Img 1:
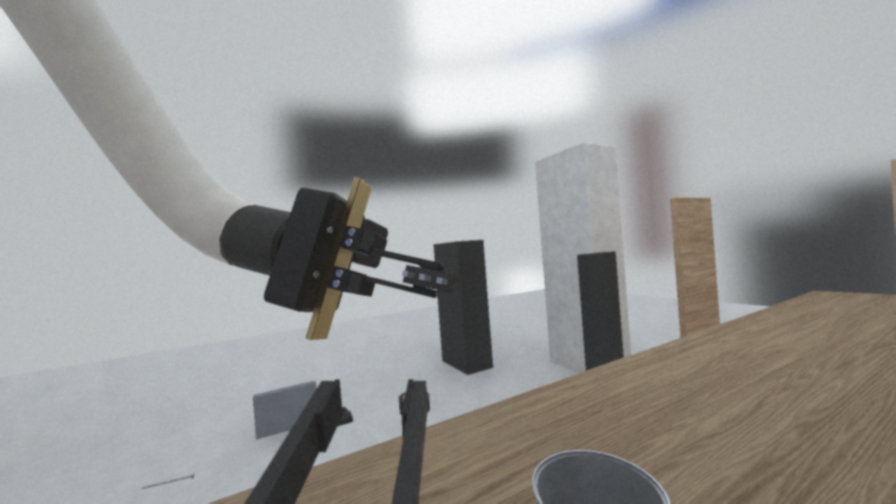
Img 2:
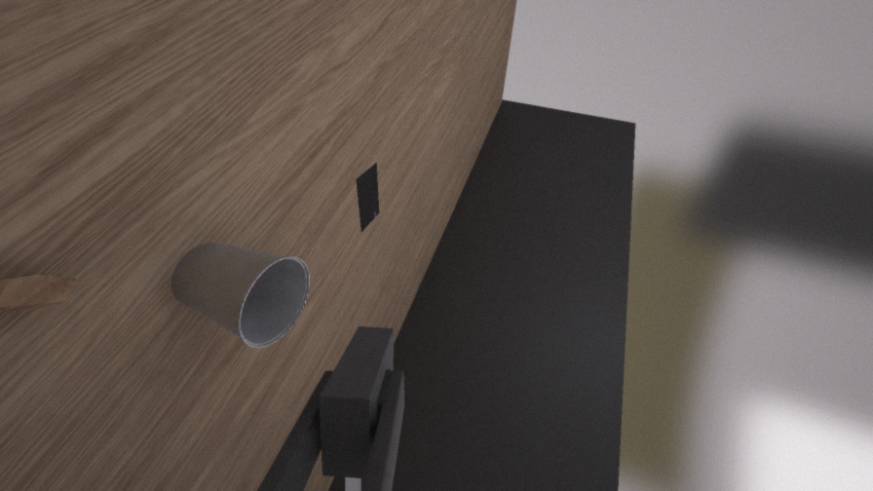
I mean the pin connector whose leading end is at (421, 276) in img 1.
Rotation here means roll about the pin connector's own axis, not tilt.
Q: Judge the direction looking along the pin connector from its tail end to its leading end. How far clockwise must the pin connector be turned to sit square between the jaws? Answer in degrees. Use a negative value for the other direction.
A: -2

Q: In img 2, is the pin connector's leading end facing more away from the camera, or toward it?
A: Away

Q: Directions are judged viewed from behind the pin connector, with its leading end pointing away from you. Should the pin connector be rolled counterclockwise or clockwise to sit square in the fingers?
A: Counterclockwise
